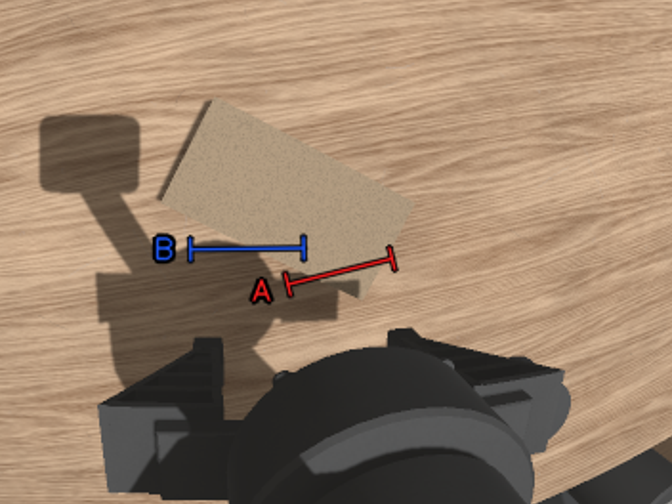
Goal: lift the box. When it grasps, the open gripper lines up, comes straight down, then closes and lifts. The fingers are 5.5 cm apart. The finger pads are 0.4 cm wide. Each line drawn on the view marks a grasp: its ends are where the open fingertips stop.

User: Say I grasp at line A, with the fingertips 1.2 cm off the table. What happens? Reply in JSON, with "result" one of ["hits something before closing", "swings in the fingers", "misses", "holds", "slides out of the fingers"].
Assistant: {"result": "slides out of the fingers"}
